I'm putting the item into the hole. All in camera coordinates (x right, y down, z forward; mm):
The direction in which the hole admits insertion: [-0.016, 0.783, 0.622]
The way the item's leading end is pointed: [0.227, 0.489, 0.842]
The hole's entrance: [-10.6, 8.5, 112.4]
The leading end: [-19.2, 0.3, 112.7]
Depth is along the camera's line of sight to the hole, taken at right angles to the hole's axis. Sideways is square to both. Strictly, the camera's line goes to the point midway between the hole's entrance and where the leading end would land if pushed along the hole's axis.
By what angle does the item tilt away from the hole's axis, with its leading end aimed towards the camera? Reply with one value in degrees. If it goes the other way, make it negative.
-19

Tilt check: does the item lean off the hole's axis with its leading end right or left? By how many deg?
Right, 17°

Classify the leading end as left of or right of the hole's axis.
Left

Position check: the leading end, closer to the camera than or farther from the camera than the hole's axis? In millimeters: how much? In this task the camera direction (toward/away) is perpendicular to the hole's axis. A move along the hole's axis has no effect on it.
Farther, 6.6 mm
